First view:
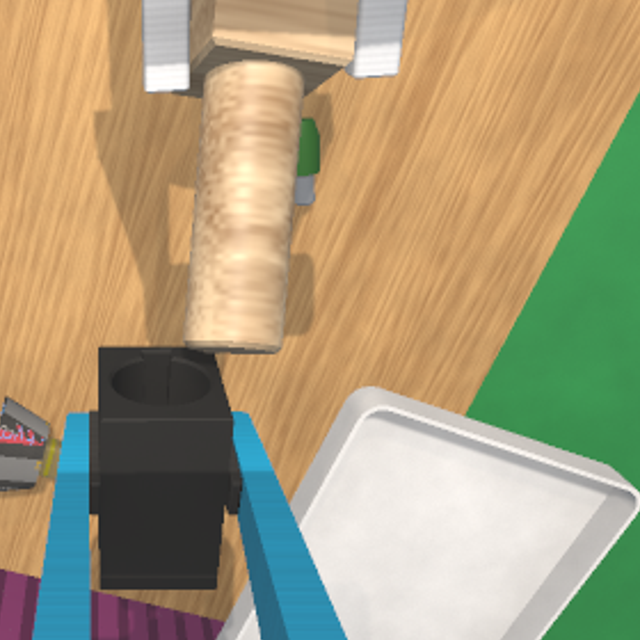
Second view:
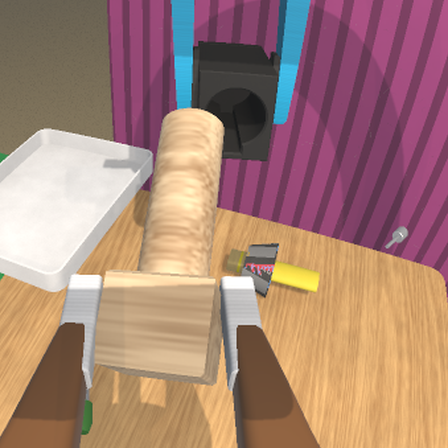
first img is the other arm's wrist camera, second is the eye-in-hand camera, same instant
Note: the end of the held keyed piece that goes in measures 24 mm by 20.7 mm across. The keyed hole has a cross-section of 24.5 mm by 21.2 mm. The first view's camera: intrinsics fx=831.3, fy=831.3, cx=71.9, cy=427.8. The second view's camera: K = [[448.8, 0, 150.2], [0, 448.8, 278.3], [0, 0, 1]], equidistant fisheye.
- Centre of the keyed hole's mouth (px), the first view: [161, 379]
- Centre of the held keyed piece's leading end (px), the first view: [231, 350]
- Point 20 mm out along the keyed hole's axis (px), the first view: [165, 292]
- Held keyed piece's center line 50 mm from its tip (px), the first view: [251, 112]
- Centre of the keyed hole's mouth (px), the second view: [235, 117]
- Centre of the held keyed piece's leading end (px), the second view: [193, 125]
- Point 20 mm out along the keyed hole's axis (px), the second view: [240, 142]
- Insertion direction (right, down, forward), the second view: [0.08, -0.68, 0.72]
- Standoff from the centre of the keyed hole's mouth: 6.4 mm
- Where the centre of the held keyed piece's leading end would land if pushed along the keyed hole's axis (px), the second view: [193, 117]
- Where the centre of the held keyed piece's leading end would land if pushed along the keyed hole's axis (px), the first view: [228, 377]
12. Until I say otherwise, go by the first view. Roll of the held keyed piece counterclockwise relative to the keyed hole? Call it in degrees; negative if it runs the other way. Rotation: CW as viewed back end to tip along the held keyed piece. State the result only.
10
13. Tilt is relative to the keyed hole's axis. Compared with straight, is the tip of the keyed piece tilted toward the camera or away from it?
The tip is tilted 31° toward the camera.
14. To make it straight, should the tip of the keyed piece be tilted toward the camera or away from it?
The tip should be tilted 31° away from the camera.
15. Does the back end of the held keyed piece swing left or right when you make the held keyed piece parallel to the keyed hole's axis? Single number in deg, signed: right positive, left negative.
0
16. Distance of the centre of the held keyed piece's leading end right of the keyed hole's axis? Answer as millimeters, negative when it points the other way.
14.4
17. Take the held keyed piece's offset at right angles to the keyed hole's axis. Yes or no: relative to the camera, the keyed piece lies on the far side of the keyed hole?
Yes
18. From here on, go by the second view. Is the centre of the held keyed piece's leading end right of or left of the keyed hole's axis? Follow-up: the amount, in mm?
Left, 14.6 mm
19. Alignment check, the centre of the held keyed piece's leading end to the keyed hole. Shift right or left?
Right
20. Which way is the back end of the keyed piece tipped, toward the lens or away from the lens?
Away from the lens
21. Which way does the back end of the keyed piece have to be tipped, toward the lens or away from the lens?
Toward the lens
